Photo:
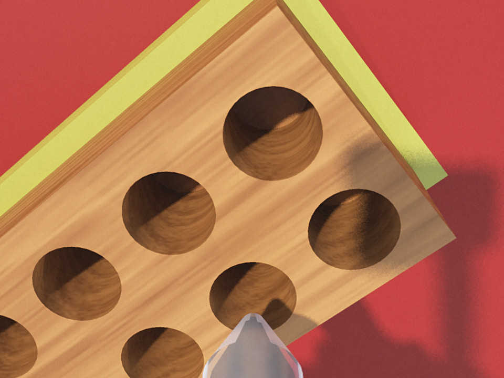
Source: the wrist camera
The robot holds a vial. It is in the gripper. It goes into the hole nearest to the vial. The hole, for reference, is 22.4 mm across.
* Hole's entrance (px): [252, 299]
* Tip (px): [253, 322]
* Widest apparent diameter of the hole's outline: 87 px
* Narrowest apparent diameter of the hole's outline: 72 px
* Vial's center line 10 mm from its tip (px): [252, 350]
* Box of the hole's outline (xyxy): [209, 262, 296, 334]
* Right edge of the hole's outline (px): [296, 299]
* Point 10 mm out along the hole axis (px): [252, 324]
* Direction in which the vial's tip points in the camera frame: [0.01, -0.43, 0.90]
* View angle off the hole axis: 36°
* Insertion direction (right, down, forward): [0.00, -0.43, 0.90]
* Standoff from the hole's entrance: 9.8 mm
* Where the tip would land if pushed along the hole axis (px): [252, 297]

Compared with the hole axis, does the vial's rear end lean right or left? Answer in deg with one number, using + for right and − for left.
0

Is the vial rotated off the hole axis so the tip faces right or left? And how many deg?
0°

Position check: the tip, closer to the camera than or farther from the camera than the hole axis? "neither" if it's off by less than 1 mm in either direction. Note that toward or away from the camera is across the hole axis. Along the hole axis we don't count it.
neither
